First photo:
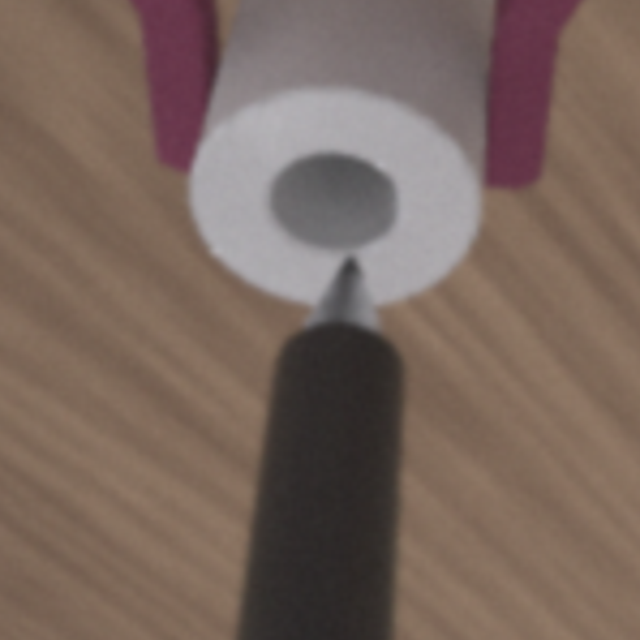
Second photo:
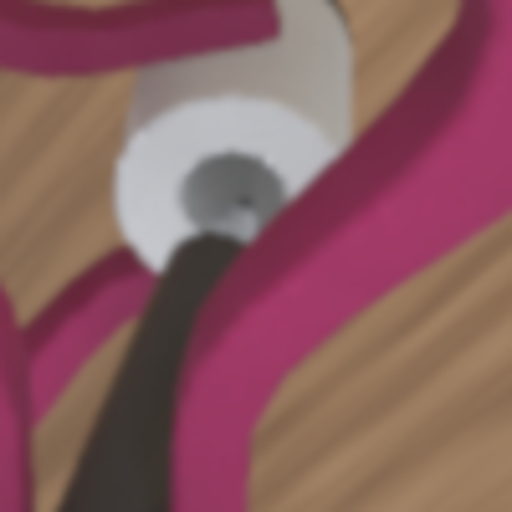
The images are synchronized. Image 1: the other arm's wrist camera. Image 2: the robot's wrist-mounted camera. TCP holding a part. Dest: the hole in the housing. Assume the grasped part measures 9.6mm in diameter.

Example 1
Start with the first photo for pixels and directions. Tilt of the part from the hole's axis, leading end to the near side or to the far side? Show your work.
Leading end at (351,260)
30 mm back along its center line: (325,522)
If it were straight, that would be at (311,566)
The difference has a component of 41.1 px to the near side
At about 9.06 px/mm, that's 41.1 / 9.06 = 4.5 mm
Its rear end leans asin(4.5 / 30) = 9° that way, so its leading end points to the far side
Final answer: Far side

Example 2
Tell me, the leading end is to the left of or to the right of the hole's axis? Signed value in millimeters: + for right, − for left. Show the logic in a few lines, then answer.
Leading end at (351,260), hole at (333,207)
Gap along the axis ≈ 4.0 mm
Pushed straight in, it lands at (355,227)
Its miss has a component of 24.6 px right
Scale that way ≈ 12.45 px/mm
Offset = 24.6 / 12.45 = 2.0 mm
Final answer: 2.0

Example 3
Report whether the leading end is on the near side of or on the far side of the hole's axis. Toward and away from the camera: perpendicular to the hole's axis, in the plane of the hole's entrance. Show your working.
The first photo: leading end at (351,260), hole at (333,207)
The second photo: leading end at (247,200), hole at (232,199)
Let g be the gap along the axis, d the offset away from the first photo's camera, and s the offset to the right in the first photo
s ≈ 2.0 mm
In the first photo it looks 4.0 mm out along the axis: 0.66 g + 0.75 d - 0.01 s = 4.0
In the second photo it looks 1.5 mm across the axis (right is positive): 0.99 d - 0.17 s = 1.5
Solving: g = 4.0 mm, d = 1.9 mm
Final answer: Far side
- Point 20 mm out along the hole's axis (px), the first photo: (306,390)
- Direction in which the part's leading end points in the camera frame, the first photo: [-0.03, -0.75, 0.66]
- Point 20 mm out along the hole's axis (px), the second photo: (222,304)
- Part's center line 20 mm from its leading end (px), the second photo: (203,306)
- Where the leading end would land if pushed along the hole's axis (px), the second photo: (249,181)

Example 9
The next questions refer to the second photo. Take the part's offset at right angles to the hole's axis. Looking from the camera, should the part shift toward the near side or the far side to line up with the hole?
Far side

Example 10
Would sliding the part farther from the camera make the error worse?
No
